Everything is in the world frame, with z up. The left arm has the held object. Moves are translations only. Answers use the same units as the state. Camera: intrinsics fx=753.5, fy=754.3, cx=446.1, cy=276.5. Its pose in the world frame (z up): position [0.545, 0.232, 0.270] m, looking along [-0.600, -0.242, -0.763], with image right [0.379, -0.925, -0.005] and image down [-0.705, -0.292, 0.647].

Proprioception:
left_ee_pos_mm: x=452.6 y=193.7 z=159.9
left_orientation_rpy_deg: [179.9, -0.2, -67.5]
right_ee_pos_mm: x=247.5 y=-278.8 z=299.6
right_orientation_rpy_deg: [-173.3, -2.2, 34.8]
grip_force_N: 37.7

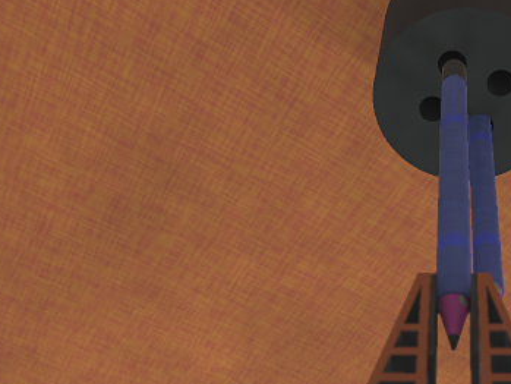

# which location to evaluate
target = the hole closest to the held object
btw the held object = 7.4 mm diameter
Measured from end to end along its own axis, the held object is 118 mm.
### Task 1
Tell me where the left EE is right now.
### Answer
x=452.6 y=193.7 z=159.9
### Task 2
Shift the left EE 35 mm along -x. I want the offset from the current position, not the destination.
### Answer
x=-35.0 y=0.0 z=0.0
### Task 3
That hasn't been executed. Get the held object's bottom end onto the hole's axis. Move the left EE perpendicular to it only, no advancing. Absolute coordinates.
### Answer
x=452.8 y=194.3 z=159.9
